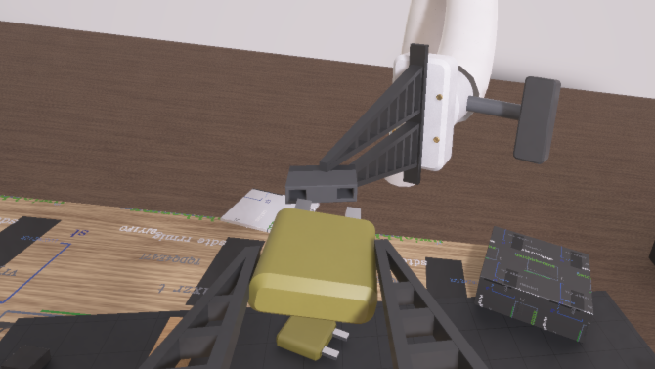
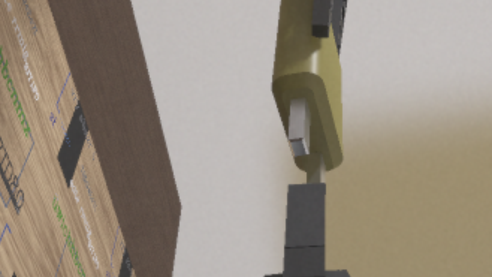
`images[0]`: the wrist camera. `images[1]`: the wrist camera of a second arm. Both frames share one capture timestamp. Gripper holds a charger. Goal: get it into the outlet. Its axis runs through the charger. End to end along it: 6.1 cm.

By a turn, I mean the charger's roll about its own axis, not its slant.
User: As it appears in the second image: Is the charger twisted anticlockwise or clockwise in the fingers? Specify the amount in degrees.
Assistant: anticlockwise, 11°
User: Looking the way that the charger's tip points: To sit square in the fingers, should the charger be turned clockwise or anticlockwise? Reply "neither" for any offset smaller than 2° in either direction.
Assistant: anticlockwise
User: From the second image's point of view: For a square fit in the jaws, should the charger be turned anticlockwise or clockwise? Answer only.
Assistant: clockwise
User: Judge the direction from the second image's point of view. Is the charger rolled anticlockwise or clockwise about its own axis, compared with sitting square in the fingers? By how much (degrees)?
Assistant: anticlockwise, 11°
